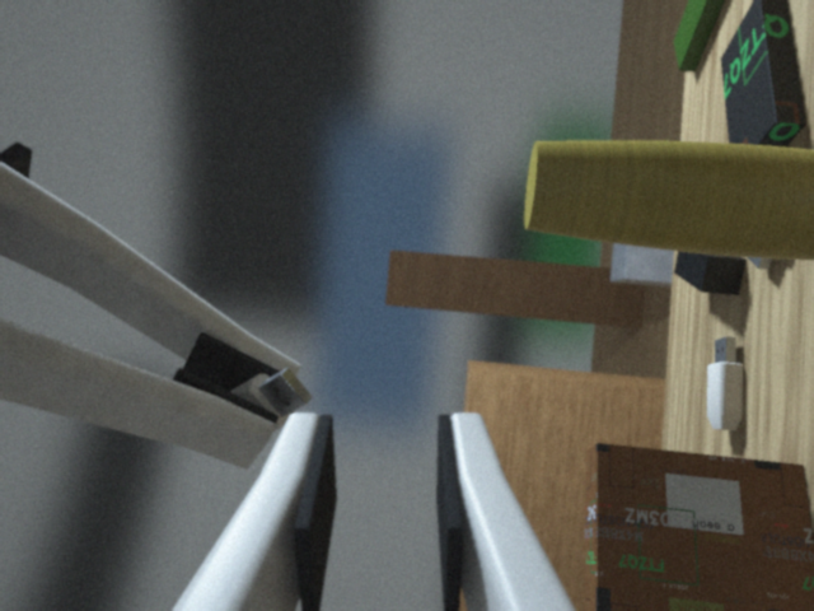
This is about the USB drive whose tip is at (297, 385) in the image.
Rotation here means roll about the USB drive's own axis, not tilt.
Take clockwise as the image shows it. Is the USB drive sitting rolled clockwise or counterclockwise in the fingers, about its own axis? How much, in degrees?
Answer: clockwise, 16 degrees
